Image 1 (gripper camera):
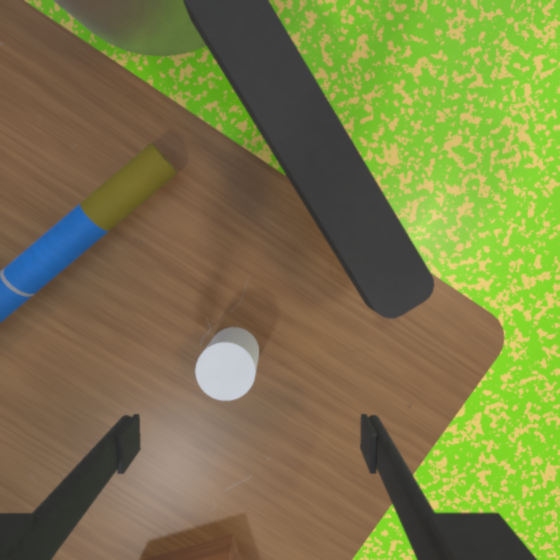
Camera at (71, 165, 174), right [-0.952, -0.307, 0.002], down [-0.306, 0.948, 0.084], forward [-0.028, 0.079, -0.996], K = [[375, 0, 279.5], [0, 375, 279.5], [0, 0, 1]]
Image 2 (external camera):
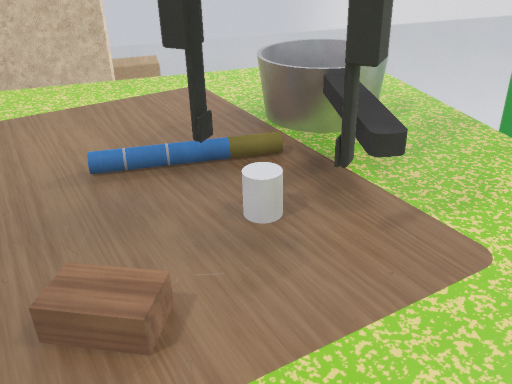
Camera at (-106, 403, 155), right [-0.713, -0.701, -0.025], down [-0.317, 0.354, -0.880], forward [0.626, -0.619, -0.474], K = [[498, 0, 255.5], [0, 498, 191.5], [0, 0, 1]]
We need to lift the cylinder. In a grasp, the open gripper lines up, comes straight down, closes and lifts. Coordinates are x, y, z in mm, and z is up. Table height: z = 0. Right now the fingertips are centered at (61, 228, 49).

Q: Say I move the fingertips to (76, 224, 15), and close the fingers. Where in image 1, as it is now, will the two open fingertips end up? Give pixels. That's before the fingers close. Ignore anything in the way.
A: (137, 375) and (311, 375)

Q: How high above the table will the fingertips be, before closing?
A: 15 mm

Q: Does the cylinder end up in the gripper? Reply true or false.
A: true
